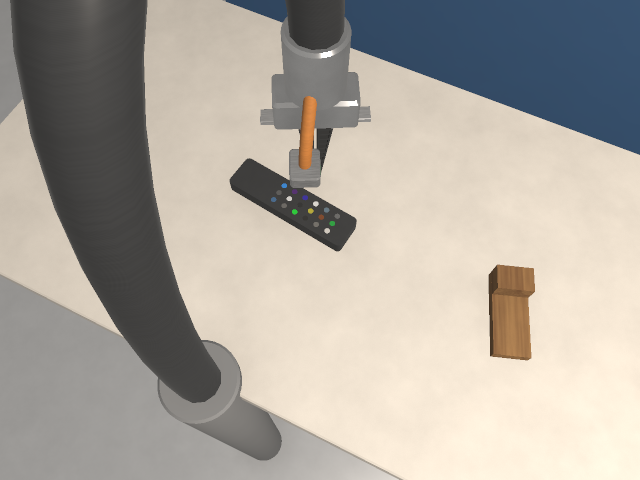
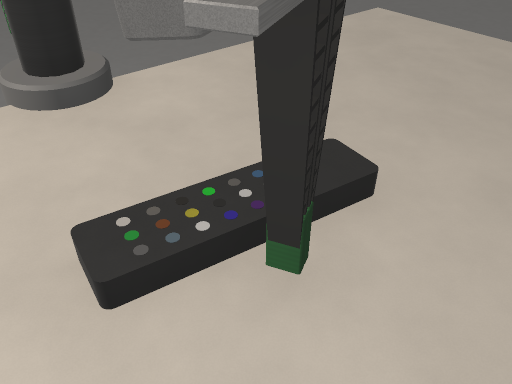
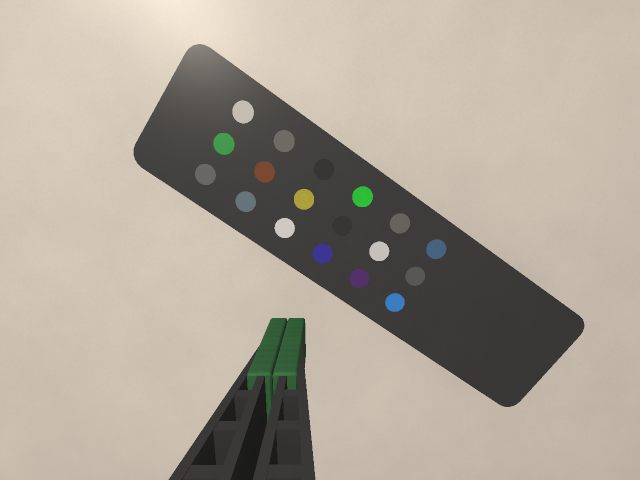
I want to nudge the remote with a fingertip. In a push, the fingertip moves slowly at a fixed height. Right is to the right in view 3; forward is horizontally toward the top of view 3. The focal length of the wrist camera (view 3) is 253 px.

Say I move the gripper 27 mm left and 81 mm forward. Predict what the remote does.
It slides, and turns clockwise by about 20° (seen from above).

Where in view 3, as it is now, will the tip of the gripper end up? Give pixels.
(208, 122)

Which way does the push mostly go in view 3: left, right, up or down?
up

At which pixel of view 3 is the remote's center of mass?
(365, 241)
